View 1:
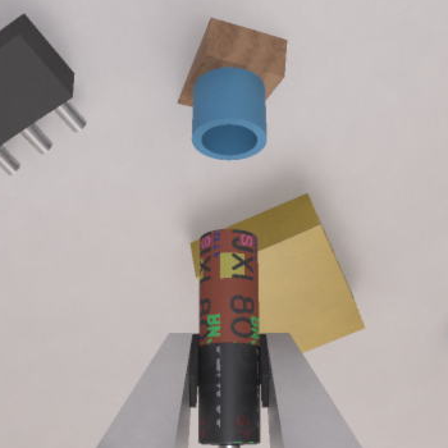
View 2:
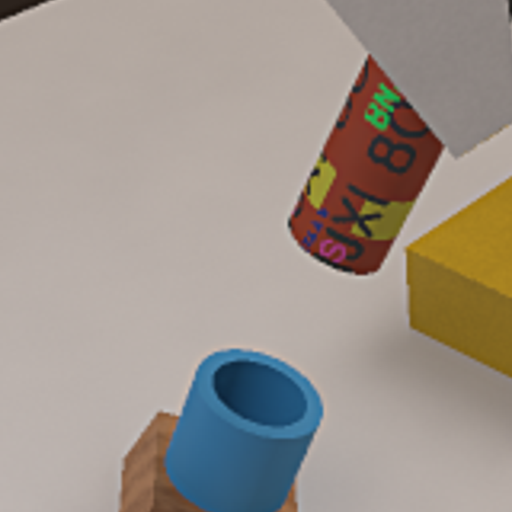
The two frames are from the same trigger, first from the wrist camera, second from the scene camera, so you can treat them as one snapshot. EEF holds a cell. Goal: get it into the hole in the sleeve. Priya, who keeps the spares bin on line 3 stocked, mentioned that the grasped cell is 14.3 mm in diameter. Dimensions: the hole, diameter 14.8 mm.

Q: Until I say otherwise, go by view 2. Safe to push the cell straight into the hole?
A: No. Swing the cell's tail end 4° to the left and 3° toward the viewer, pivoting on its leading end. Move the cell 1.8 mm to the left and 1.2 mm toward the viewer. Then push it straight in.
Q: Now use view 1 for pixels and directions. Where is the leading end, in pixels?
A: [228, 238]
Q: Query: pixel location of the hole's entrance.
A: [229, 140]
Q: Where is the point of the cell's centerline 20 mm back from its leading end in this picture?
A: [229, 317]
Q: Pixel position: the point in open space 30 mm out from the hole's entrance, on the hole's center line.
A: [229, 244]
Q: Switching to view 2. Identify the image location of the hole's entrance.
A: [260, 393]
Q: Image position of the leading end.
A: [334, 244]
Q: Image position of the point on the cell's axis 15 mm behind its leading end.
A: [380, 152]
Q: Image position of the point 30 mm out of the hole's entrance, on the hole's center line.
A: [327, 227]
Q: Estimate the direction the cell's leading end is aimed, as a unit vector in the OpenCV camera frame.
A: [-0.42, 0.68, 0.60]
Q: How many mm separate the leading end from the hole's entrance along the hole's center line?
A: 27.4 mm
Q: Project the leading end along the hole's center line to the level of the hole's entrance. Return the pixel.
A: [273, 393]
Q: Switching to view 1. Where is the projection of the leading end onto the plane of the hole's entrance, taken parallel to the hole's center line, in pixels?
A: [228, 144]
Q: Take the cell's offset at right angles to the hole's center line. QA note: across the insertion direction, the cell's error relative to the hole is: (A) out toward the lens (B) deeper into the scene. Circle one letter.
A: B
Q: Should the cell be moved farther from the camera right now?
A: No
